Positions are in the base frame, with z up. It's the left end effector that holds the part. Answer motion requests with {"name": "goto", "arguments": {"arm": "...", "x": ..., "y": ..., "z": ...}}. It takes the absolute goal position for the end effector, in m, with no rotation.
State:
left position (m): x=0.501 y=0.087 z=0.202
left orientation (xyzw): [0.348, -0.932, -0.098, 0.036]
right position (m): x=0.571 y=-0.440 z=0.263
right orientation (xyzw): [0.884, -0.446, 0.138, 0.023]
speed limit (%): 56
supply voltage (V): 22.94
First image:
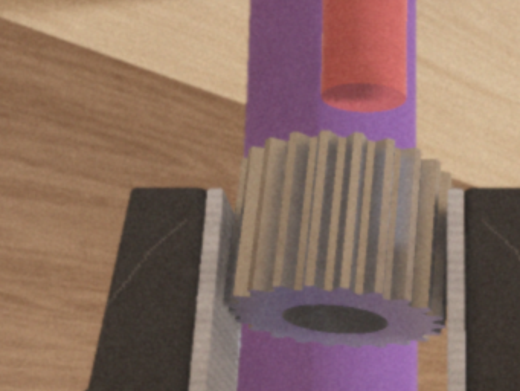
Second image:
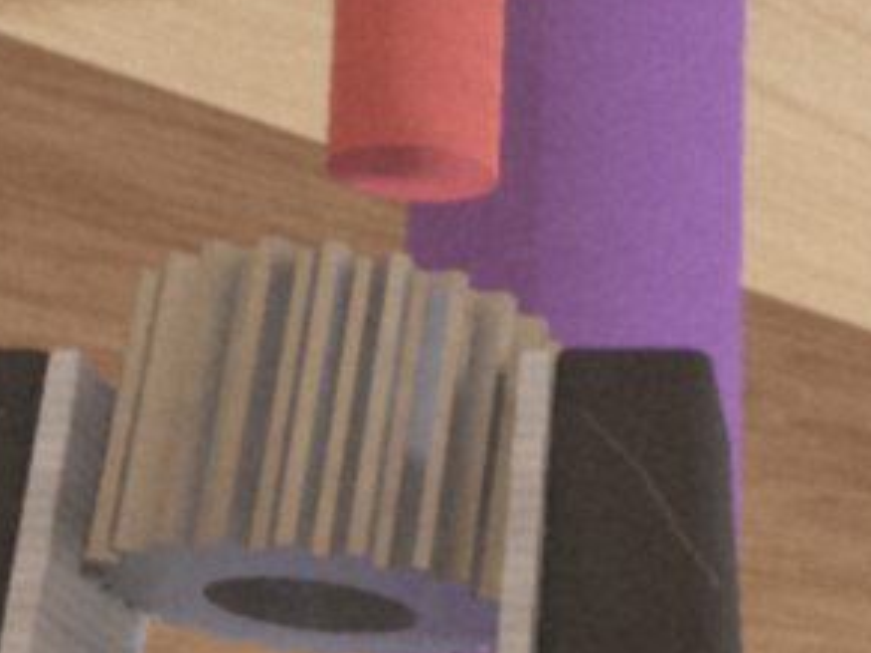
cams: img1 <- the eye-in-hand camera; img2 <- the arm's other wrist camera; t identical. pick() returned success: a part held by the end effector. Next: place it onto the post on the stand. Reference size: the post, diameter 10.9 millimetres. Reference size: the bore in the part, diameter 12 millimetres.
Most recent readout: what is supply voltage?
22.94 V
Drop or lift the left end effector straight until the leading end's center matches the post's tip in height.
{"name": "goto", "arguments": {"arm": "left", "x": 0.501, "y": 0.087, "z": 0.189}}
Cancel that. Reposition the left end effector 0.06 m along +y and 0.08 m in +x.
{"name": "goto", "arguments": {"arm": "left", "x": 0.581, "y": 0.147, "z": 0.202}}
